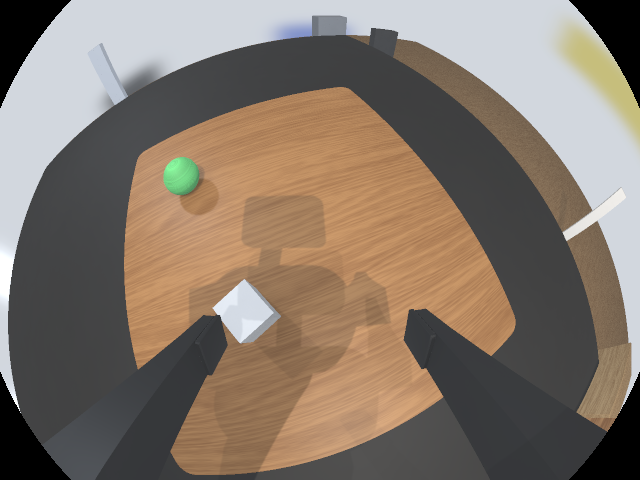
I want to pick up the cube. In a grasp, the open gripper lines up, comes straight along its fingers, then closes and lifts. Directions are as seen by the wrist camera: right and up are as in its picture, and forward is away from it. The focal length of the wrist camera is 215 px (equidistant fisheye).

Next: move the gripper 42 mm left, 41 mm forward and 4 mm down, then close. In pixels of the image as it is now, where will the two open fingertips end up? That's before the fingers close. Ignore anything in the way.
(195, 304) and (310, 307)

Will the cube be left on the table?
No
